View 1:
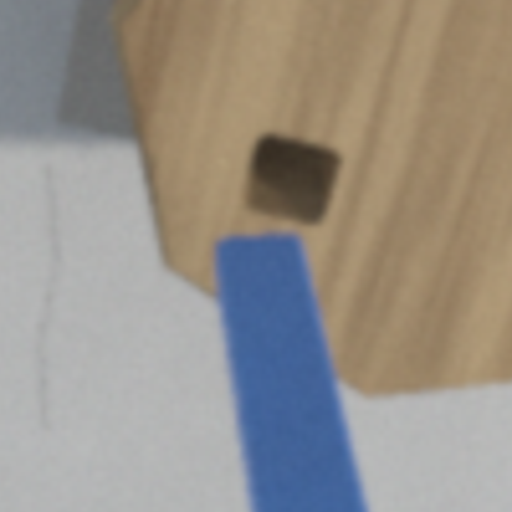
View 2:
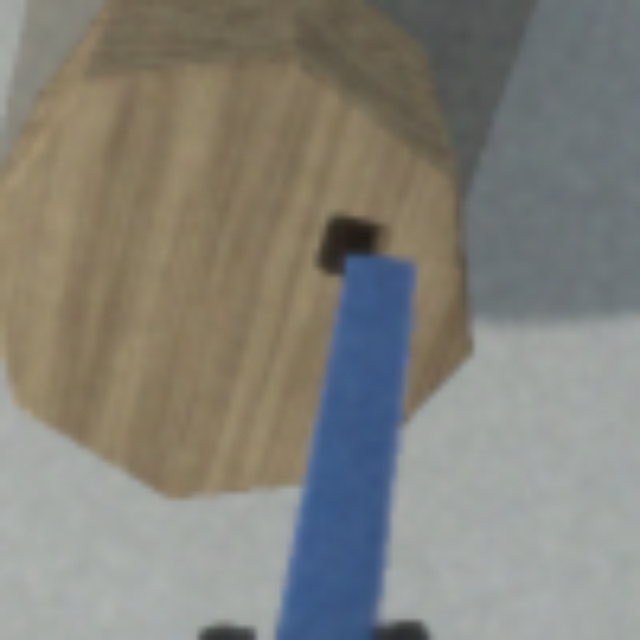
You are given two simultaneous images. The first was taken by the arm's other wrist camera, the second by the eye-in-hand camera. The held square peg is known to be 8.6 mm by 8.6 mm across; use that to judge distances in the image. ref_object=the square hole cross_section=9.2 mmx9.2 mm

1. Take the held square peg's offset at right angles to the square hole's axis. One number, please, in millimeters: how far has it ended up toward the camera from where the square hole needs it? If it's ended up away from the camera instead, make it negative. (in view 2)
+2 mm
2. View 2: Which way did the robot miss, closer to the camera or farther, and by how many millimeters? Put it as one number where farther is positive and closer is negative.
-2 mm
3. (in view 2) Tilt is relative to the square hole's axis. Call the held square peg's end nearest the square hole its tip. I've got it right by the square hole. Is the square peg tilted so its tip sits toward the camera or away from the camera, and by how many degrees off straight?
Tip toward the camera, 2.2°
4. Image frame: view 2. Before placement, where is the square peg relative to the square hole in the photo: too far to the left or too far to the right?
It's too far to the right.
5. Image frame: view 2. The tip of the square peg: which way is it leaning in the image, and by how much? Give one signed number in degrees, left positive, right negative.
-7.2°
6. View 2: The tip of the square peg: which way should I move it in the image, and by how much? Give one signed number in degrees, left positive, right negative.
7.2°
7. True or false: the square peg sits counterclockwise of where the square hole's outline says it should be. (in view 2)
True.
